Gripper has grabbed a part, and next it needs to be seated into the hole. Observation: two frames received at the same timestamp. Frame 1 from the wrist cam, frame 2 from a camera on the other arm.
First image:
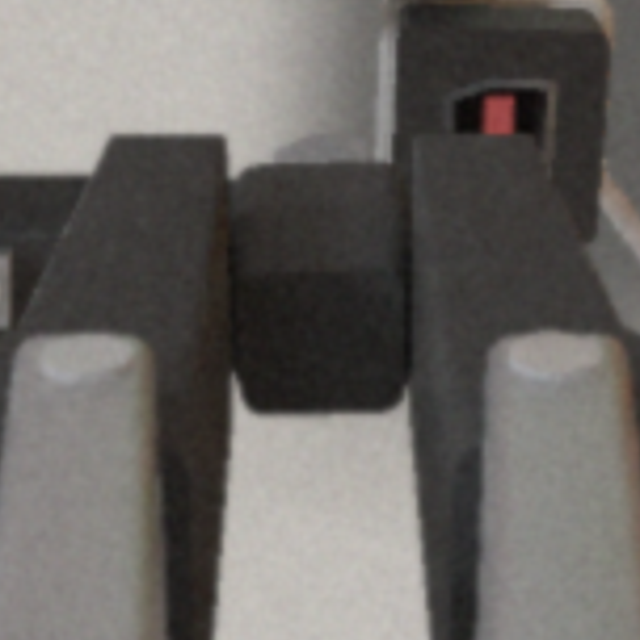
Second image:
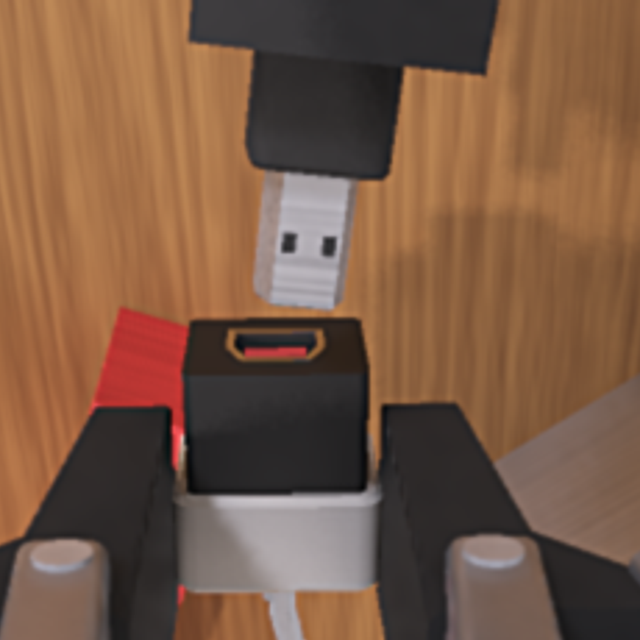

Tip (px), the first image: x=320, y=180
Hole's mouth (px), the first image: x=498, y=136
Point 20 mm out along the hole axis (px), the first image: x=509, y=192
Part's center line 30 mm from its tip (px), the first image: x=321, y=332
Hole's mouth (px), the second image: x=275, y=344
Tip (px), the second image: x=298, y=297
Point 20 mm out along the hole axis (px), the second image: x=273, y=150
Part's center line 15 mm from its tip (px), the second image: x=318, y=129
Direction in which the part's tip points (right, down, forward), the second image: [-0.11, 0.91, 0.39]
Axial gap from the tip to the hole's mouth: 10 mm
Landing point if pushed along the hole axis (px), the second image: x=298, y=396
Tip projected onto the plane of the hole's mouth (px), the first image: x=325, y=154
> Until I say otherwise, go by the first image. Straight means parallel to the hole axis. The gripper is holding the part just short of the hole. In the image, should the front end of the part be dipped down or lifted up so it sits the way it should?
down
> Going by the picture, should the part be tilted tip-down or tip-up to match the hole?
tip-down
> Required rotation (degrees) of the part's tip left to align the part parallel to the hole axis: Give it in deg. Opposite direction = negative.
-2
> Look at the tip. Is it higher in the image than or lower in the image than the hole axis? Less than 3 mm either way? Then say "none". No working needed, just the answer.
none
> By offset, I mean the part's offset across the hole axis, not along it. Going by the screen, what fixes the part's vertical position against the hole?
Bring it higher
